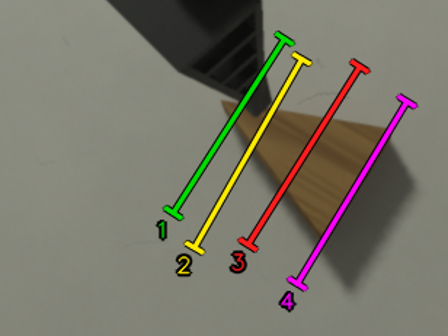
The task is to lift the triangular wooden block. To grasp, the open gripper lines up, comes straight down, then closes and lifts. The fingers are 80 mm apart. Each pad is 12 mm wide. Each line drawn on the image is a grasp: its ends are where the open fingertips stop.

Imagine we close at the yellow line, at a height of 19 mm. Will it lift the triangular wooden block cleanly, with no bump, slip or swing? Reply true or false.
false
